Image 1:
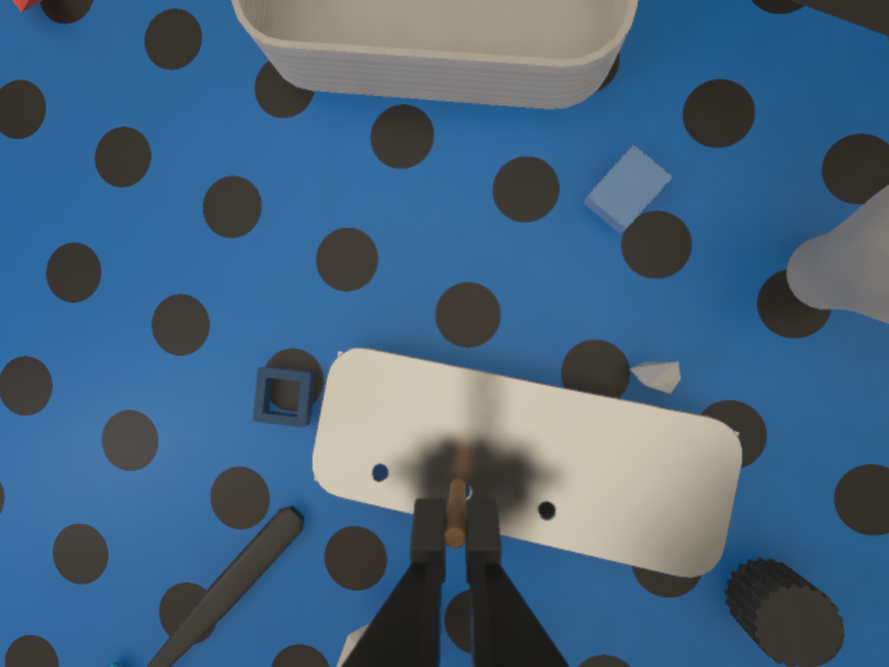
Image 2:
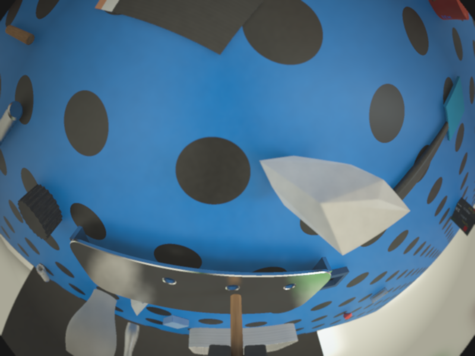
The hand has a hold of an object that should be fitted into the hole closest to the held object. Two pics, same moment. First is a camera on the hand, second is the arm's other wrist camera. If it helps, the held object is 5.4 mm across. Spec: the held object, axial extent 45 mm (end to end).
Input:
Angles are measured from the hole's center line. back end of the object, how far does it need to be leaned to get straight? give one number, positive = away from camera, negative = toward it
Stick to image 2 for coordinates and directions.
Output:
-3°
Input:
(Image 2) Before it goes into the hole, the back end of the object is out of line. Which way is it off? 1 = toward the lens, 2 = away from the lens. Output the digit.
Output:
2
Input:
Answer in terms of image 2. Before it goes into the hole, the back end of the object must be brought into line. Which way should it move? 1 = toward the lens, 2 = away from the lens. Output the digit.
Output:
1
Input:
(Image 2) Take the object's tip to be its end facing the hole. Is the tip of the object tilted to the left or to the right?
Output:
The tip is tilted to the right.
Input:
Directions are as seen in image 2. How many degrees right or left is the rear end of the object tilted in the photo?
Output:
2° left.
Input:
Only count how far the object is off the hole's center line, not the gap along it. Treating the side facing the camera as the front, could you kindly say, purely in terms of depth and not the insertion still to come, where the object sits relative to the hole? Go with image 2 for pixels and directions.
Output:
Behind it
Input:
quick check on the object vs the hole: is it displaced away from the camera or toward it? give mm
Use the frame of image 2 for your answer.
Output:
away from the camera, 3 mm
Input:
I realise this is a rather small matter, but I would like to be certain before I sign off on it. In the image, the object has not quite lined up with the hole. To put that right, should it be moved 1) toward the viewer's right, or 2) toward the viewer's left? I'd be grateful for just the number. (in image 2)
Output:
2
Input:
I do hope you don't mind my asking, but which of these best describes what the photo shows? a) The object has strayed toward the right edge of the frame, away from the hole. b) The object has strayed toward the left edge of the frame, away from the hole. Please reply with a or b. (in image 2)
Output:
a
